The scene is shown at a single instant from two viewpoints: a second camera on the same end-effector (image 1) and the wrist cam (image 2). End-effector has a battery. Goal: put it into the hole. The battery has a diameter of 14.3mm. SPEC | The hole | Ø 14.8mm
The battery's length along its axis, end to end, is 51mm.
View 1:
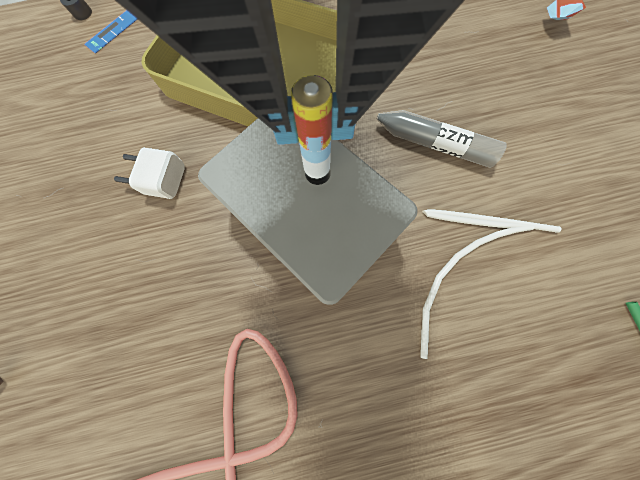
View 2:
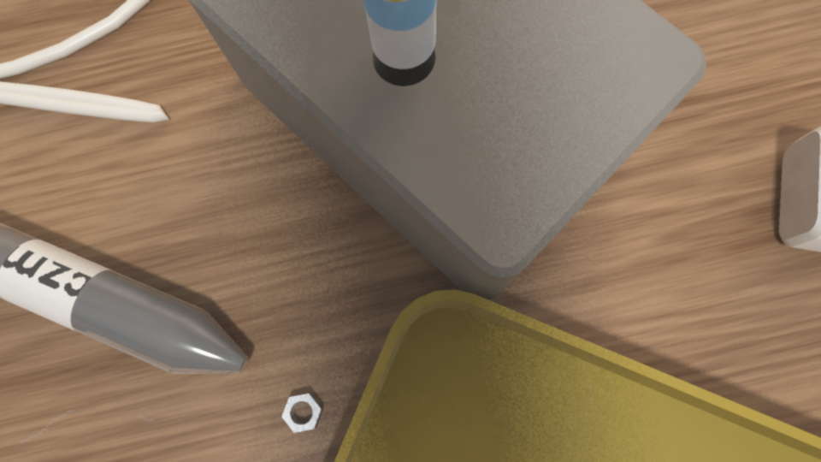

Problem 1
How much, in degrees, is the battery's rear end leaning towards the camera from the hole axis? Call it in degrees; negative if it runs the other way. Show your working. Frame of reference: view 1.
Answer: Lower end at [316, 166]
50 mm back along its center line: [311, 91]
If it were straight, that would be at [310, 91]
The difference has a component of 0.2 px closer to the camera
At about 2.46 px/mm, that's 0.2 / 2.46 = 0.1 mm
Its rear end leans asin(0.1 / 50) = 0° that way
Answer: 0
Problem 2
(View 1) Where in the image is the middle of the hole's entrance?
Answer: [317, 172]
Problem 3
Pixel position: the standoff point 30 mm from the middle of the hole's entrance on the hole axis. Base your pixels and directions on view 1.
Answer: [315, 140]
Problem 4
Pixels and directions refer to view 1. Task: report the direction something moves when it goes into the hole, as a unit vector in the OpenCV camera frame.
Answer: [0.03, 0.22, 0.98]
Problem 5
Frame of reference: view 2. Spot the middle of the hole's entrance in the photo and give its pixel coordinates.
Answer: [404, 57]
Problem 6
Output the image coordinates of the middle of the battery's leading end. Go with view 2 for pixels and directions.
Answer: [403, 40]
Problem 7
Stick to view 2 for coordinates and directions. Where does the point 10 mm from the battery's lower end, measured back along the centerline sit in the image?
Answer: [401, 14]
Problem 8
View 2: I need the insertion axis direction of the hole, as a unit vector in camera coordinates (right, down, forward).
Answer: [0.03, 0.22, 0.98]
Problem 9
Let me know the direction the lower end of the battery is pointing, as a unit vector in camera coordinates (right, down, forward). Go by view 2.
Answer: [0.03, 0.22, 0.97]
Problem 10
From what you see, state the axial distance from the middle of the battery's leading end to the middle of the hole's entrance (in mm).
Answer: 7.3 mm
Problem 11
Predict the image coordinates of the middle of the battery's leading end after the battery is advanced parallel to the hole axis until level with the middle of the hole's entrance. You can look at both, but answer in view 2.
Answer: [404, 56]
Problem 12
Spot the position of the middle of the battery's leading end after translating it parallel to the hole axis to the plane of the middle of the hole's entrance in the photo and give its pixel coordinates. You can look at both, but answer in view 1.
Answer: [317, 173]
